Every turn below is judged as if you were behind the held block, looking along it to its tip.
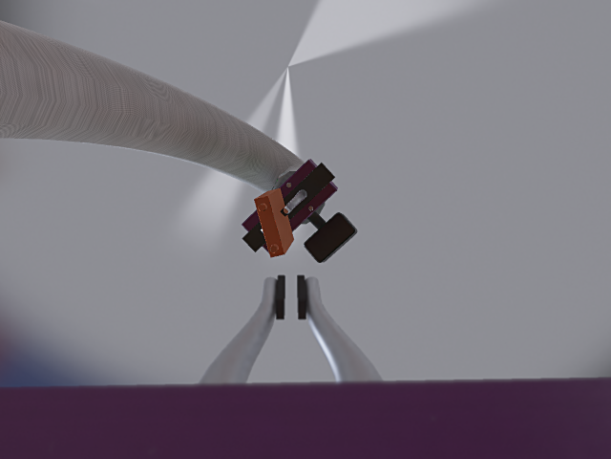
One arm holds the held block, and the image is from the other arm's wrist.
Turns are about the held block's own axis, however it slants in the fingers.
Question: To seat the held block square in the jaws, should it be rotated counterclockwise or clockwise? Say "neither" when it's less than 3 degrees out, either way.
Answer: Clockwise
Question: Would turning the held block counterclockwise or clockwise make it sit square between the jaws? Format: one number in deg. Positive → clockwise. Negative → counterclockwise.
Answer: 29
